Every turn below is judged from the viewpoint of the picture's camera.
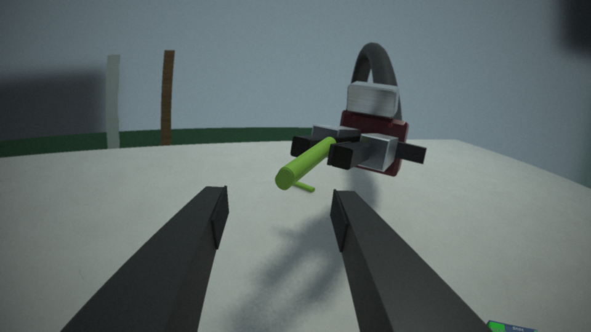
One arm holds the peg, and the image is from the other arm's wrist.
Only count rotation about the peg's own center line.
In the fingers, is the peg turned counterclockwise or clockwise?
Clockwise
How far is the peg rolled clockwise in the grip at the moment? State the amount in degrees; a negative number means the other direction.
28
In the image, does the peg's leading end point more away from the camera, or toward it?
Toward
